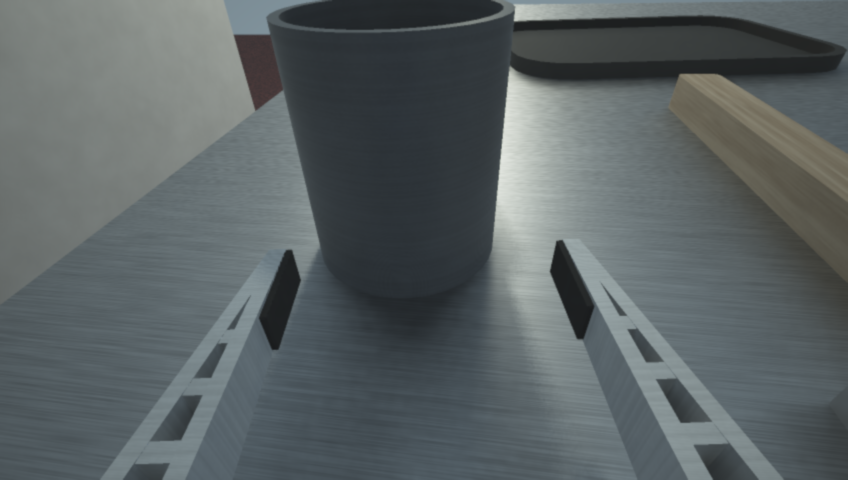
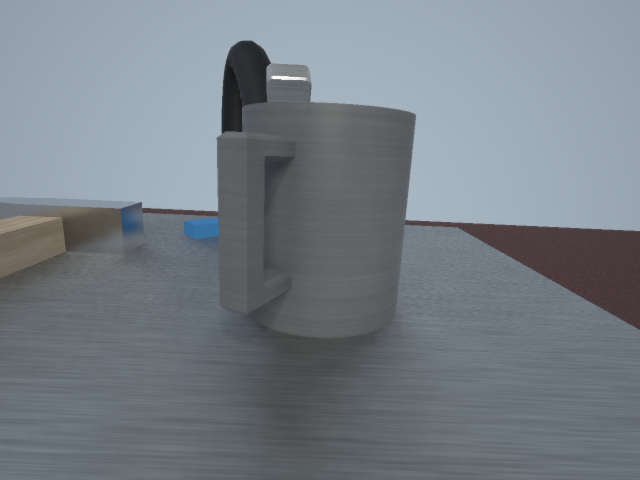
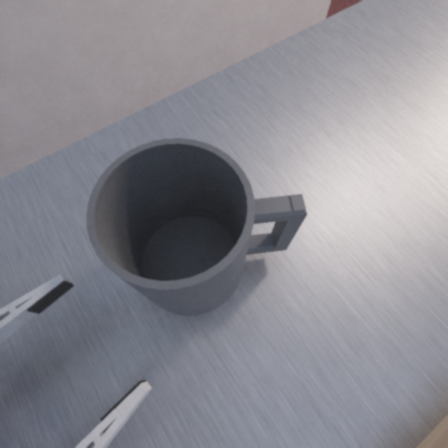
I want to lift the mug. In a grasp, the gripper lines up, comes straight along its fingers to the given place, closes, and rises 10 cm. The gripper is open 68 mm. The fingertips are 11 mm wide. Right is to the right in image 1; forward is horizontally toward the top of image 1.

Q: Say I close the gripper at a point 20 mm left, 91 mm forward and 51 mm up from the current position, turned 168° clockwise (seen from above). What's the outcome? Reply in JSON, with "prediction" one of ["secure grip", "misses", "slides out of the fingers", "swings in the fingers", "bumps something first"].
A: {"prediction": "slides out of the fingers"}
